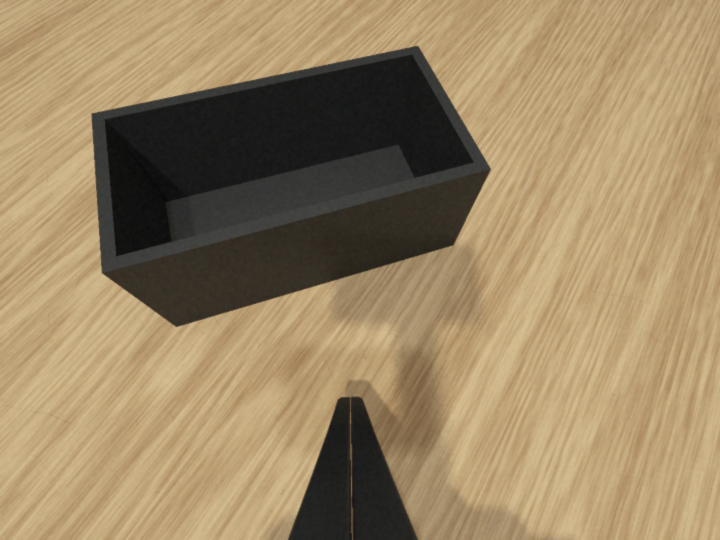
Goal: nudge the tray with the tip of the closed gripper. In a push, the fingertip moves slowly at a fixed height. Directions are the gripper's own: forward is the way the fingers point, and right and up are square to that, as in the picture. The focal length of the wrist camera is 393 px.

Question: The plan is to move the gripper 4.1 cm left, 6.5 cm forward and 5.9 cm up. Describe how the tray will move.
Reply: It slides, and turns clockwise by about 40° (seen from above).
